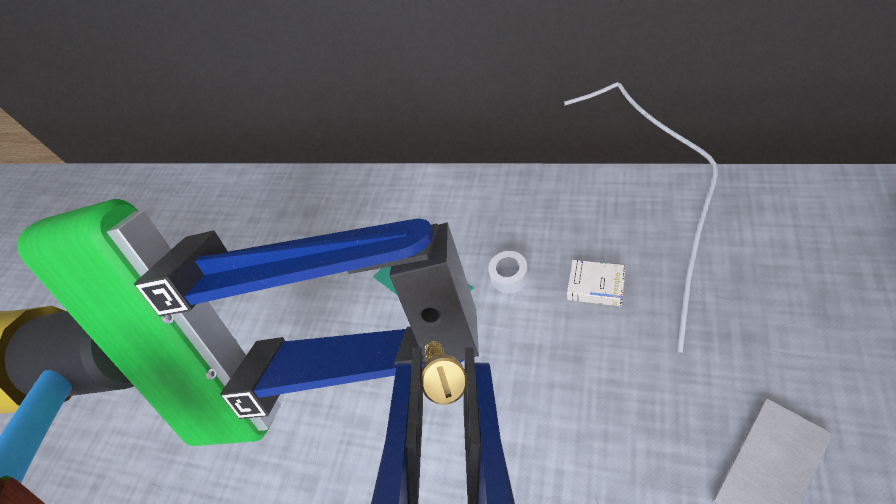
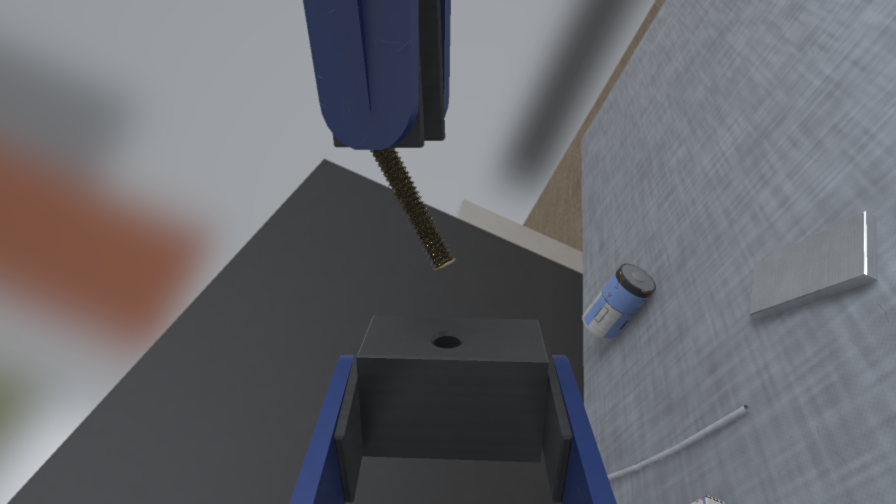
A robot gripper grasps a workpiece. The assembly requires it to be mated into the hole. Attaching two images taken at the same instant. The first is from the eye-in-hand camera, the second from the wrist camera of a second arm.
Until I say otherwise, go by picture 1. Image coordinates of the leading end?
(433, 349)
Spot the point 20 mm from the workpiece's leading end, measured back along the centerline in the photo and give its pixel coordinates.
(437, 361)
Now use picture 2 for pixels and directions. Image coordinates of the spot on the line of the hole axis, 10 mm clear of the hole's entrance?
(447, 302)
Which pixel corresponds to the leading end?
(445, 265)
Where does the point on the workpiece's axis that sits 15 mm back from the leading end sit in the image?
(415, 209)
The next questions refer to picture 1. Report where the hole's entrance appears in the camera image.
(430, 316)
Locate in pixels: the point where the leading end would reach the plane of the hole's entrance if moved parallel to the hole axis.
(435, 314)
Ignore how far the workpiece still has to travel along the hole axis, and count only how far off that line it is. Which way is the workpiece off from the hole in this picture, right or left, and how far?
Right, 1.9 mm
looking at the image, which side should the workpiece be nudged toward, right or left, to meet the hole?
left
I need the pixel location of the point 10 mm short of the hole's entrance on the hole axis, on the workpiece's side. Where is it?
(428, 335)
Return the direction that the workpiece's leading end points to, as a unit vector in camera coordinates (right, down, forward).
[-0.09, 0.02, 1.00]
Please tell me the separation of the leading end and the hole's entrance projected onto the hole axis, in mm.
18.5
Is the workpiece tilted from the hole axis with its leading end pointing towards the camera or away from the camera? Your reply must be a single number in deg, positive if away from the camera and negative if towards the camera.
32.6
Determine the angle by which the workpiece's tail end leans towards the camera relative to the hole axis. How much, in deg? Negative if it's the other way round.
32.6
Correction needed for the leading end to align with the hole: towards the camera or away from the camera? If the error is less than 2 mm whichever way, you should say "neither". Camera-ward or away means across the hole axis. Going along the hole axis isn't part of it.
neither
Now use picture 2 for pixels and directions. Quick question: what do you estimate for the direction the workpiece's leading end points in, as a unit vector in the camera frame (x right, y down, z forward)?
[0.47, 0.88, 0.04]
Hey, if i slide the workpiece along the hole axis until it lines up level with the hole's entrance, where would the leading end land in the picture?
(445, 334)
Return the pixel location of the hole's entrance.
(447, 339)
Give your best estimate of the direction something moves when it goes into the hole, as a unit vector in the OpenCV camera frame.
[-0.01, 0.94, 0.34]
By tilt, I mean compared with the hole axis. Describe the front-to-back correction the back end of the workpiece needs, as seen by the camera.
Leaning toward the camera
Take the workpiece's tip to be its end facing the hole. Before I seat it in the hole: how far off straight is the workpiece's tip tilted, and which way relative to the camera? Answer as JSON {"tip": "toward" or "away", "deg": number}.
{"tip": "toward", "deg": 17.4}
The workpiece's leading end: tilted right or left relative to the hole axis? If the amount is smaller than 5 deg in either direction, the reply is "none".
Right
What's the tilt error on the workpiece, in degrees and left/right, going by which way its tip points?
28.2° right
